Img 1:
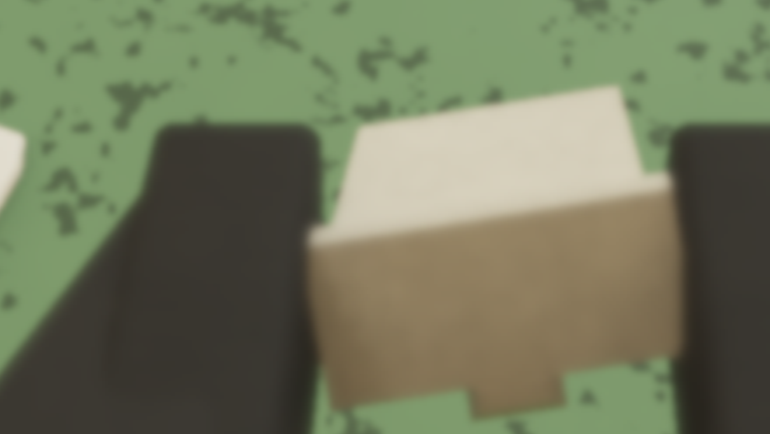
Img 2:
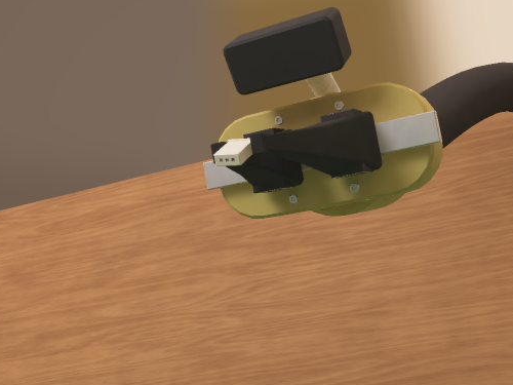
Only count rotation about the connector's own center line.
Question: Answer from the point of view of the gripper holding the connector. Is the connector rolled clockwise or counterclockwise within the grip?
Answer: counterclockwise
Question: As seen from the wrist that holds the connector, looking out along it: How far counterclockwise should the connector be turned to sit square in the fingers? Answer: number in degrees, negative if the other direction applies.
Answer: -9.2
